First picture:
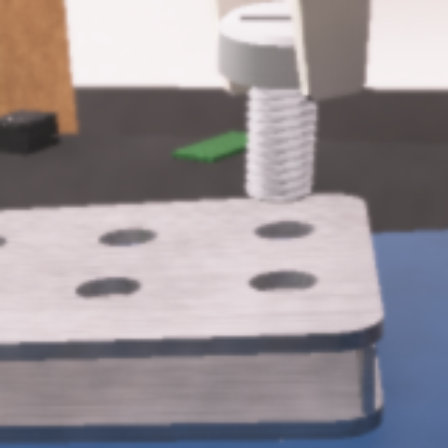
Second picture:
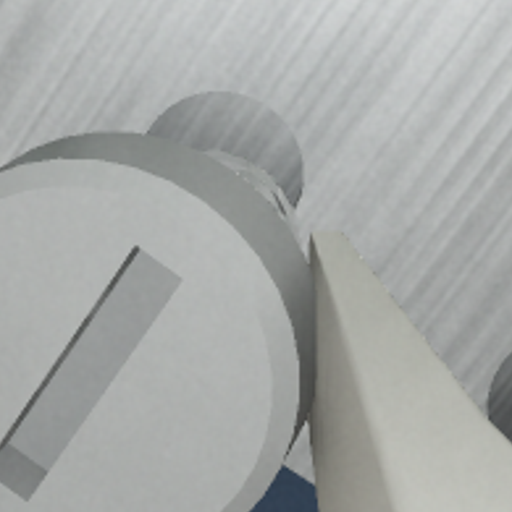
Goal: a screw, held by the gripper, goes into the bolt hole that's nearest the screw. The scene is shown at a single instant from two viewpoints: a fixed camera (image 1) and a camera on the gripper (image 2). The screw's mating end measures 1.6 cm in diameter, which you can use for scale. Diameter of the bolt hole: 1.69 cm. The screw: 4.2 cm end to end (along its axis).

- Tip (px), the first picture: [278, 191]
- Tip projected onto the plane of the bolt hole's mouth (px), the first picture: [281, 280]
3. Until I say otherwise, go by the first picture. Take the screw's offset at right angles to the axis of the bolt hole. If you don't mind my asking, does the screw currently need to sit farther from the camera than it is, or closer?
closer
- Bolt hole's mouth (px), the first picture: [283, 281]
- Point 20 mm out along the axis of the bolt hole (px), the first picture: [280, 202]
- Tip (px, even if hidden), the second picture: [214, 233]
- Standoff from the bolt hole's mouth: 22.3 mm
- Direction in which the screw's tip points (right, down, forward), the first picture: [0.06, 0.85, 0.52]
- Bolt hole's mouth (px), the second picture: [219, 173]
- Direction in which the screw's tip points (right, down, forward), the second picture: [0.23, -0.28, 0.93]
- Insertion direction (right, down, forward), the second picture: [0.09, -0.30, 0.95]
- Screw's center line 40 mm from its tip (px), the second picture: [86, 370]
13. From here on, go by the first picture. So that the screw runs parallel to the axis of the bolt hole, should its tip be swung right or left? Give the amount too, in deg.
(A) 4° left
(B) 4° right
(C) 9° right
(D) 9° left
B
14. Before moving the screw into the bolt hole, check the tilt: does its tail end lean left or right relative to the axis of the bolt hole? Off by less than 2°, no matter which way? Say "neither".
Right
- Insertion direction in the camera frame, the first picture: [0.10, 0.91, 0.39]
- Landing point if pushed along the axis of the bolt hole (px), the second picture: [232, 175]
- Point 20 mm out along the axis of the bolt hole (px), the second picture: [203, 224]
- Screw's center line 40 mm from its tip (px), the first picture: [286, 25]
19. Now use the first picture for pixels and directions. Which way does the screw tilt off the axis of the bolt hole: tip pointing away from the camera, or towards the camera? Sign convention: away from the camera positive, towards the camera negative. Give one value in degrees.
8
